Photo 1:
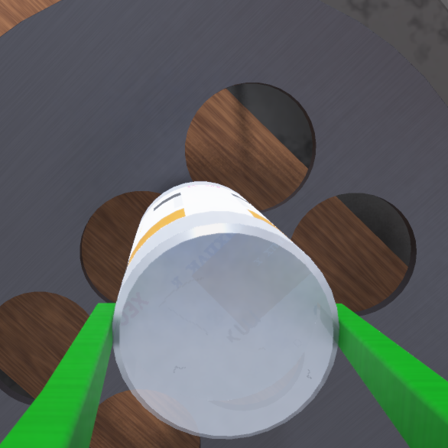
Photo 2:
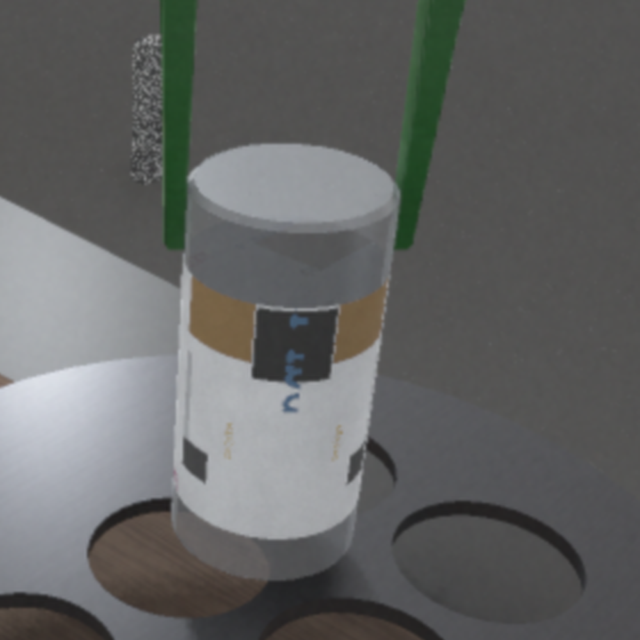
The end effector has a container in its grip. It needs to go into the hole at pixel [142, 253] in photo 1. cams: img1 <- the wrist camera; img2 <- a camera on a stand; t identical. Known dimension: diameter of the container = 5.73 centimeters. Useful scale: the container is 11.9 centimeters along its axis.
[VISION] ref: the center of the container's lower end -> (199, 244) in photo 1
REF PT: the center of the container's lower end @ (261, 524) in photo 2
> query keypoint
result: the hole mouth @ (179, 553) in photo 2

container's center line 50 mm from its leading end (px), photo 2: (273, 394)
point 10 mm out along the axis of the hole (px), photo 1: (141, 258)
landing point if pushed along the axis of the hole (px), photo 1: (198, 241)
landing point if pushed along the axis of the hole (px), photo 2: (259, 542)
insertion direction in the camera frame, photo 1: [0.03, -0.17, 0.98]
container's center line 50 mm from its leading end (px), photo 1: (206, 270)
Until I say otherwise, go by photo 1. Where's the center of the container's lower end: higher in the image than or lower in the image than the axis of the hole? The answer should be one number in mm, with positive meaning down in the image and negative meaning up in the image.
-6
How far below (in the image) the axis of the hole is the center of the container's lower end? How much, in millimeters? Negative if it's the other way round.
-6
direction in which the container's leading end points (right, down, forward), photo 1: [0.03, -0.17, 0.98]
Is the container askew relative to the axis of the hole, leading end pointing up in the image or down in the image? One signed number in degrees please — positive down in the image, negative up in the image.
0
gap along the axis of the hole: 7 mm
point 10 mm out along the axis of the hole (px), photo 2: (180, 529)
